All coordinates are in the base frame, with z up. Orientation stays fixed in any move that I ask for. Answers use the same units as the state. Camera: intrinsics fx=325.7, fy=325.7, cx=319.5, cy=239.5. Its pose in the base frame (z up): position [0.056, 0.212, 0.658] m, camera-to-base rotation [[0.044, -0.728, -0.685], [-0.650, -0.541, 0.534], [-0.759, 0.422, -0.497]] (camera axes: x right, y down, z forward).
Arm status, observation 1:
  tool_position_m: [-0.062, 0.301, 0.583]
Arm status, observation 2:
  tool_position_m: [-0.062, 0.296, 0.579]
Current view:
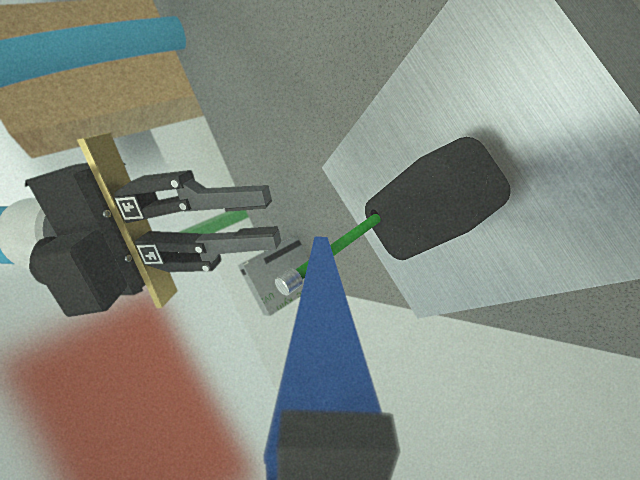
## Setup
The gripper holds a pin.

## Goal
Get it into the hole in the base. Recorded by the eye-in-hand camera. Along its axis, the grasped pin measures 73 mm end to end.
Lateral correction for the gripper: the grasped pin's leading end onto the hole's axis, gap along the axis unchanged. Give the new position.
[-0.061, 0.298, 0.579]
